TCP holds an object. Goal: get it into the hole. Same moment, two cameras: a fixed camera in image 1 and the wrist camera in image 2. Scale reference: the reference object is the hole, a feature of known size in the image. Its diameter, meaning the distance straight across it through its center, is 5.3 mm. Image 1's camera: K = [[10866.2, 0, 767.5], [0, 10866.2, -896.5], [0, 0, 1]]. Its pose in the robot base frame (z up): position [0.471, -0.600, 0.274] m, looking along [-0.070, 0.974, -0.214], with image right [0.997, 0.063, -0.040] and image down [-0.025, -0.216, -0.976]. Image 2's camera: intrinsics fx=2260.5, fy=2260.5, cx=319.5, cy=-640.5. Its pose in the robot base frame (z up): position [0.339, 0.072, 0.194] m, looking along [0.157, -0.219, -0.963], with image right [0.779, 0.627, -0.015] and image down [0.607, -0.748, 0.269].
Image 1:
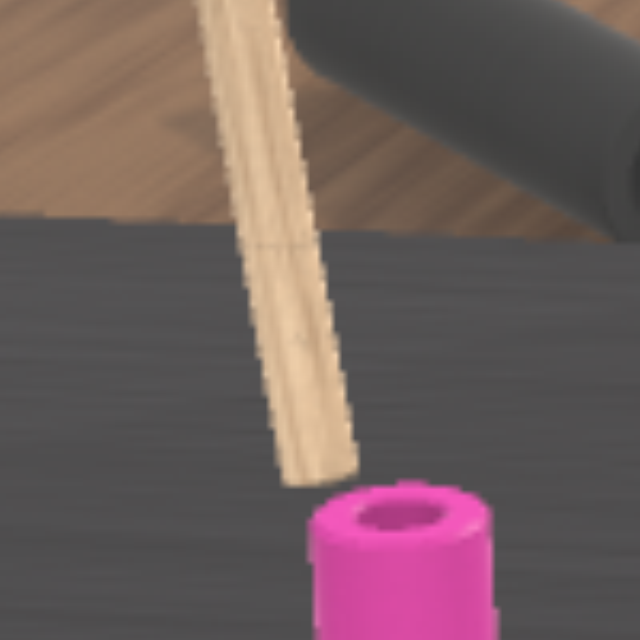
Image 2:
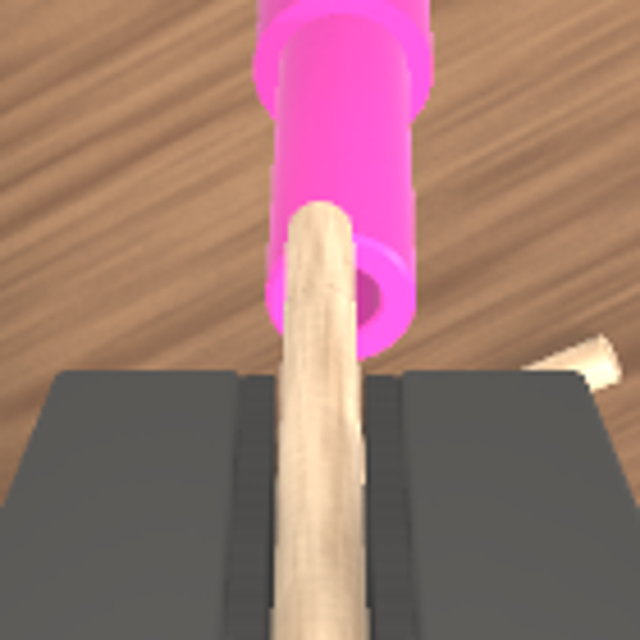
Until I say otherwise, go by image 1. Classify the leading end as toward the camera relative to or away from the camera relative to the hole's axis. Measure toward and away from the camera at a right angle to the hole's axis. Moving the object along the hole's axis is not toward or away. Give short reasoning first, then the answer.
Image 1: leading end at (322,480), hole at (399,512)
Image 2: leading end at (319,232), hole at (340,301)
Let g be the gap along the axis, d the offset away from image 1's camera, and s the offset to the right in image 1
s ≈ -4.4 mm
In image 1 it looks 2.1 mm out along the axis: 0.94 g + 0.34 d = 2.1
In image 2 it looks -4.3 mm out along the axis: 0.62 g - 0.67 d + 0.41 s = -4.3
Solving: g = 0.7 mm, d = 4.3 mm
Answer: away

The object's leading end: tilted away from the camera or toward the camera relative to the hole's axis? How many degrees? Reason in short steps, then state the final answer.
If it were straight, the object would be seen about 71° from end-on
It's seen about 84° from end-on
Its back end leans 84 - 71 = 13° away from the camera, so its leading end points toward the camera
Answer: toward, 13 degrees

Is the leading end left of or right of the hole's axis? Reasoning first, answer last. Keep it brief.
Leading end at (322,480), hole at (399,512)
Gap along the axis ≈ 0.7 mm
Pushed straight in, it lands at (322,491)
Its miss has a component of 75.9 px left
Scale that way ≈ 17.32 px/mm
Offset = 75.9 / 17.32 = 4.4 mm
Answer: left

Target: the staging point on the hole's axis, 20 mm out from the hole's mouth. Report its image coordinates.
(383,181)

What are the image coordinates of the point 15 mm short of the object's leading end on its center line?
(275,225)

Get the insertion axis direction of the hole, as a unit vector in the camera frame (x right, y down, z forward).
[0.04, 0.98, 0.21]

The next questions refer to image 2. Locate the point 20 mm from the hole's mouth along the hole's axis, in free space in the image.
(338,524)

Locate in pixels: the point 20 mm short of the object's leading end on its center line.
(319,364)

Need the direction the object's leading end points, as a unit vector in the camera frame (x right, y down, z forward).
[0.00, 0.00, 1.00]

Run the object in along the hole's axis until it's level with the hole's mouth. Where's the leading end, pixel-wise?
(320,226)

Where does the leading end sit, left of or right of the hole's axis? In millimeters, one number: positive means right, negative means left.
-1.5
